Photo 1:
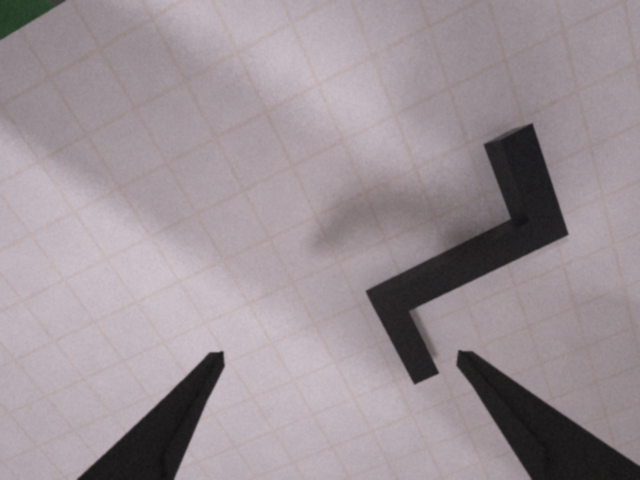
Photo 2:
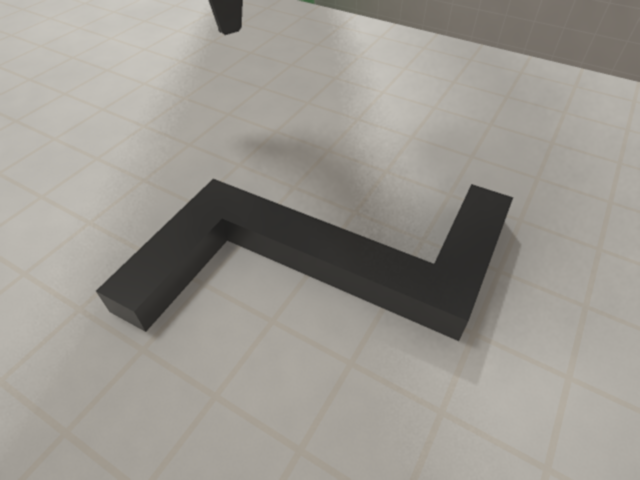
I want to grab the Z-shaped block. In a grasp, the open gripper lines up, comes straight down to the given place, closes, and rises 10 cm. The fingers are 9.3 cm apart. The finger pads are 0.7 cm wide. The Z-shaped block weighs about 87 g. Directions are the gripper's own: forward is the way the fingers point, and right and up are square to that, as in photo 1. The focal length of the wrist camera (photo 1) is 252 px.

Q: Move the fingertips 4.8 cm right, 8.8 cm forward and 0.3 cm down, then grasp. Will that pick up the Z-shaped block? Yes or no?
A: No

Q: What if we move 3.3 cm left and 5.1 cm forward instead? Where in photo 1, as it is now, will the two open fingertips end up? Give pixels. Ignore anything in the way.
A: [199, 301] and [356, 301]

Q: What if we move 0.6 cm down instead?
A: [225, 370] and [455, 369]

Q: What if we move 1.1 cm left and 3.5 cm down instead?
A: [205, 430] and [422, 428]

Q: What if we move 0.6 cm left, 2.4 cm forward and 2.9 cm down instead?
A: [233, 376] and [413, 375]
